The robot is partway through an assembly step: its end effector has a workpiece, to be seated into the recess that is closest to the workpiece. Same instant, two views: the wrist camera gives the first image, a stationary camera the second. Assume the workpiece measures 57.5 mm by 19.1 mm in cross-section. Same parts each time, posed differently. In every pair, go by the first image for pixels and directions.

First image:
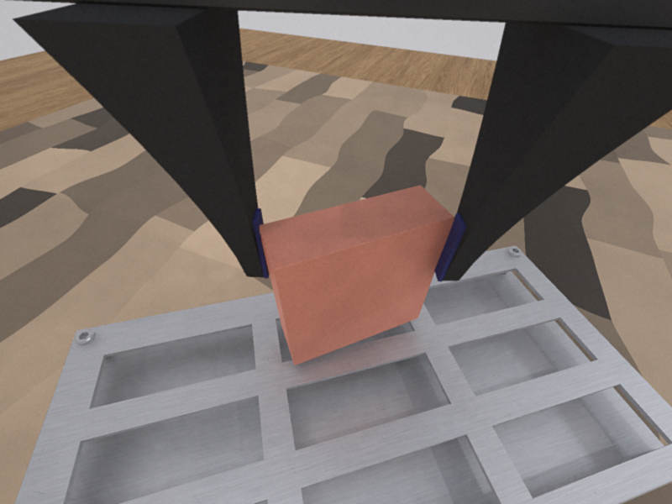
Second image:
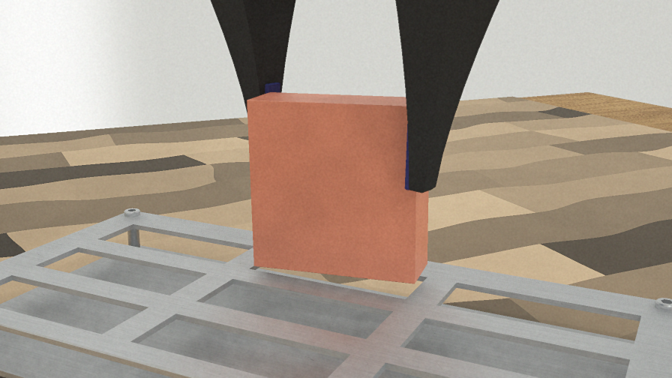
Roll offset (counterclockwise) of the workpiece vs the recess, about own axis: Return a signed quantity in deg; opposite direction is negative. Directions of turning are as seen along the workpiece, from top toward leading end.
7
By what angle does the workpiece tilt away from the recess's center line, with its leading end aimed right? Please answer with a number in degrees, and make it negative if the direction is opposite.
1

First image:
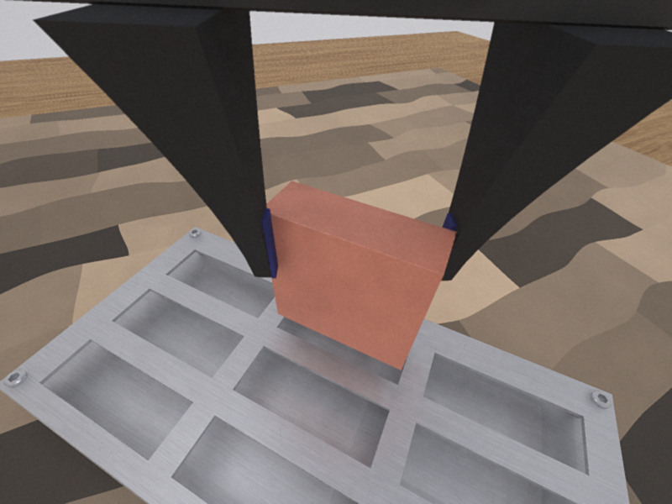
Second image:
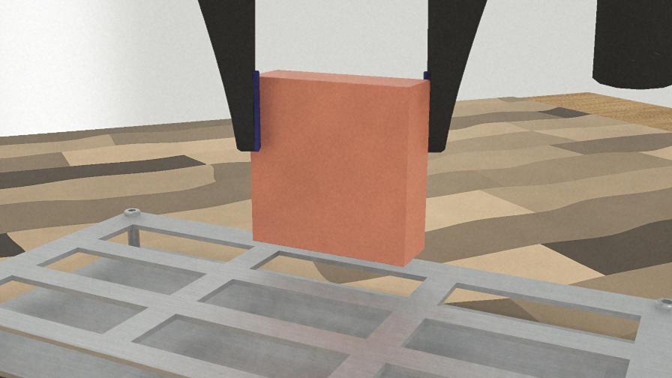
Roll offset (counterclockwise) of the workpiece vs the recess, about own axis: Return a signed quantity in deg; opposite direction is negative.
0
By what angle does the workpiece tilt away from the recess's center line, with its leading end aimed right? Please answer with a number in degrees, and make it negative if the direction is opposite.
0

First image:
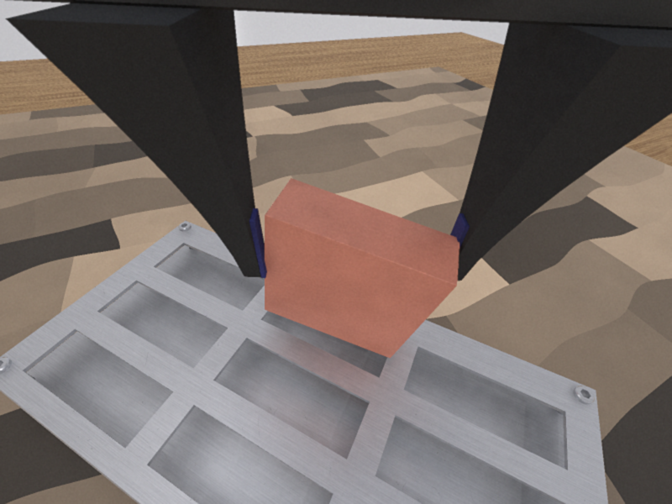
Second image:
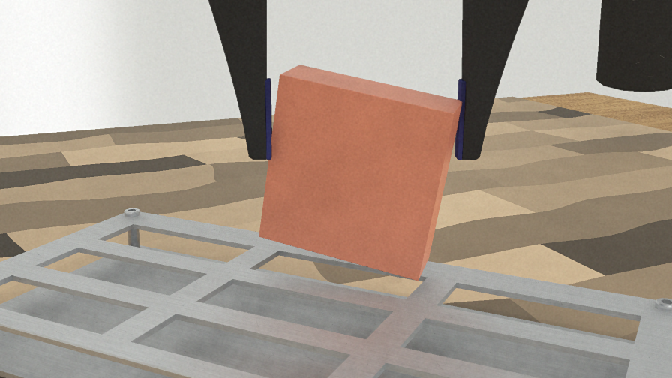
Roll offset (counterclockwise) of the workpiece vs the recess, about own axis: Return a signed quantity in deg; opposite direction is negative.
9
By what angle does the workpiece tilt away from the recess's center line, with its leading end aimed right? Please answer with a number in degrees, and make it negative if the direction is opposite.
-8

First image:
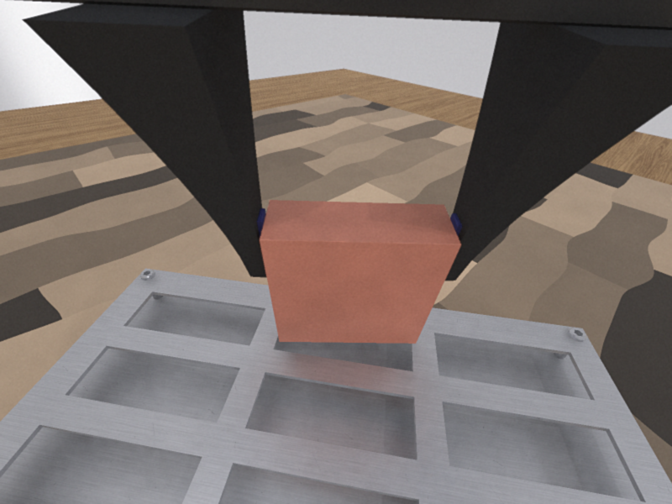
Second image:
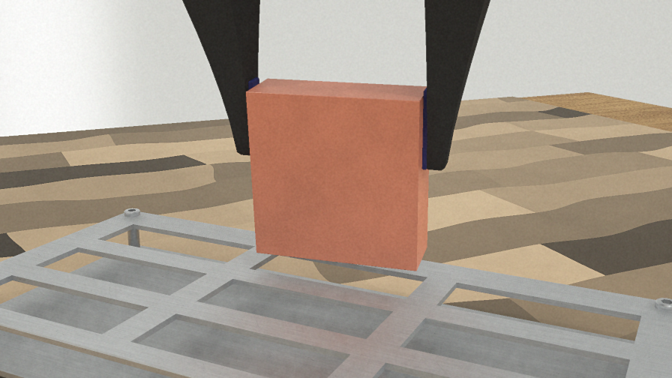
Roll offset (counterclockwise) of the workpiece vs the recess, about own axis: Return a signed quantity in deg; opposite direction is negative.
9
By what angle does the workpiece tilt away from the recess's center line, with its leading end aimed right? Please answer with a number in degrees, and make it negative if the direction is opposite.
-1

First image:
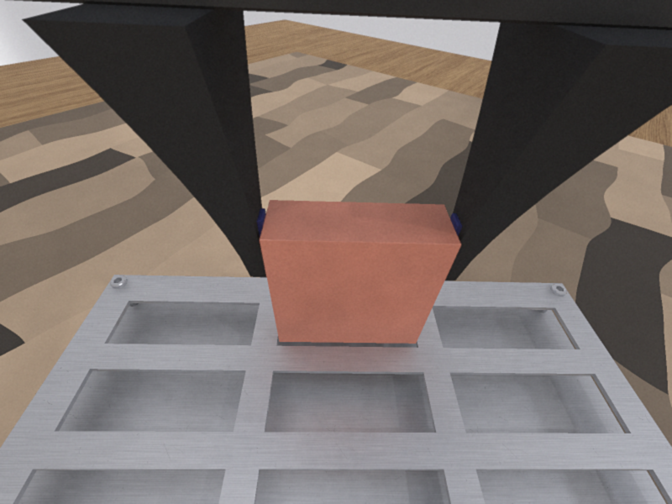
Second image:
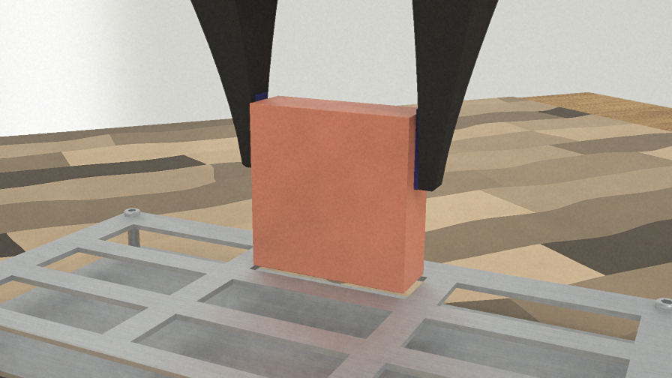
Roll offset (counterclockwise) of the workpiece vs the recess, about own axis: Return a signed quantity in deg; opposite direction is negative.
0
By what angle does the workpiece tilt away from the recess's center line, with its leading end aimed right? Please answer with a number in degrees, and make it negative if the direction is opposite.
0
